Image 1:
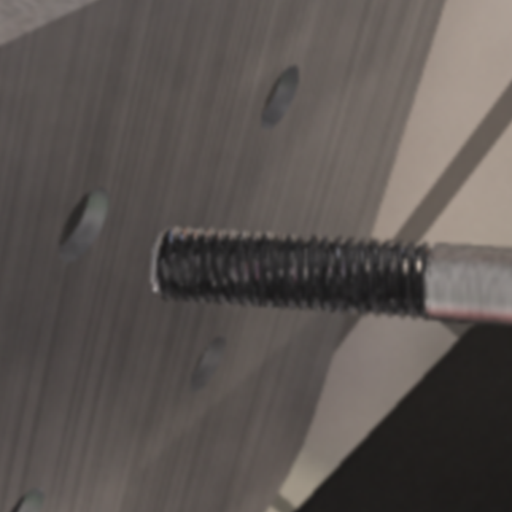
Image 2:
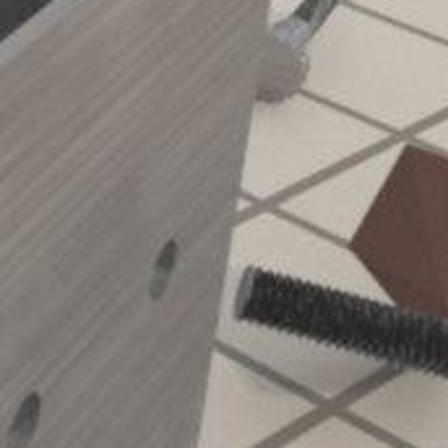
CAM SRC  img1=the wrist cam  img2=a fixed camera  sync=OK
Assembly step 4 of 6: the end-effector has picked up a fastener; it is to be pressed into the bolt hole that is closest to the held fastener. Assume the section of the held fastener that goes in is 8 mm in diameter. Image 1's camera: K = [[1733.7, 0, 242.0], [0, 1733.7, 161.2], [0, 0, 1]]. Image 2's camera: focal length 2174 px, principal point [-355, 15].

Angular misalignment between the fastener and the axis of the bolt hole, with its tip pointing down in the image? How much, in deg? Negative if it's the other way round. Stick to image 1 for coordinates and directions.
22
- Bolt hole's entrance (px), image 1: [84, 224]
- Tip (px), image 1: [164, 262]
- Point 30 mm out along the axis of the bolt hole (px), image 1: [321, 354]
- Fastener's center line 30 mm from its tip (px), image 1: [442, 282]
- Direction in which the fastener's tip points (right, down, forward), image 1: [-0.93, -0.04, 0.36]
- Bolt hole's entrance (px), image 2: [163, 270]
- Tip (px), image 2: [241, 291]
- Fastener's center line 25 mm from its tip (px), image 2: [431, 345]
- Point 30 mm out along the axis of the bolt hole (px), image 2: [387, 345]
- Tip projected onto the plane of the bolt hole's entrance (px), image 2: [165, 266]
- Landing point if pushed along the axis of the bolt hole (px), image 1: [84, 218]
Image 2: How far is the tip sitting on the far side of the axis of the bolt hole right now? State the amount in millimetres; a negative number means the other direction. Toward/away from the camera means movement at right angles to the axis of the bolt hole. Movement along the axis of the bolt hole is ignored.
1
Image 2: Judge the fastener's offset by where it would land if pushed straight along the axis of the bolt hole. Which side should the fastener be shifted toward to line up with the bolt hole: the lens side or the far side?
the lens side
